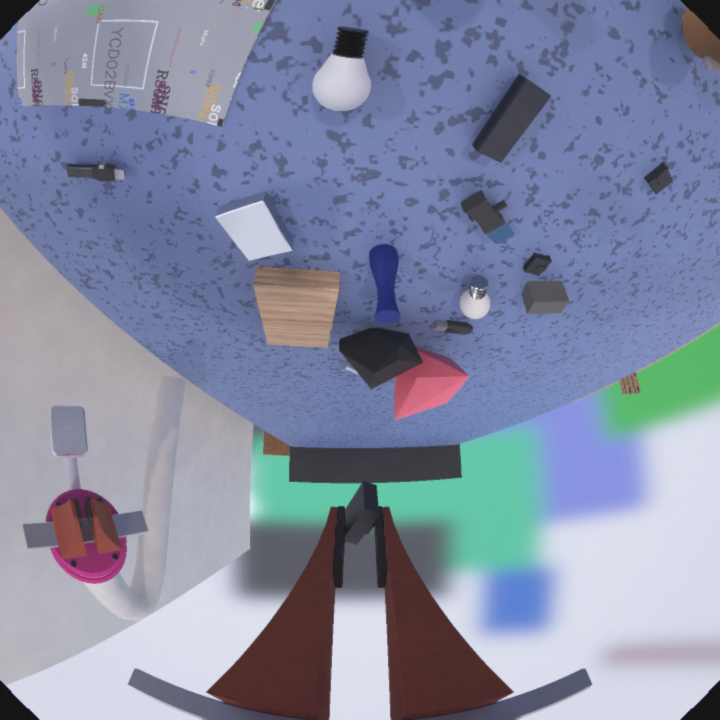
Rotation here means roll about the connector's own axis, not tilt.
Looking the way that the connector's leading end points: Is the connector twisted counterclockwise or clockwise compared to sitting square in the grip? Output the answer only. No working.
clockwise
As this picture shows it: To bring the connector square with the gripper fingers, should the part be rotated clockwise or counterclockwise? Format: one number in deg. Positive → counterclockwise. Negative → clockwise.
24
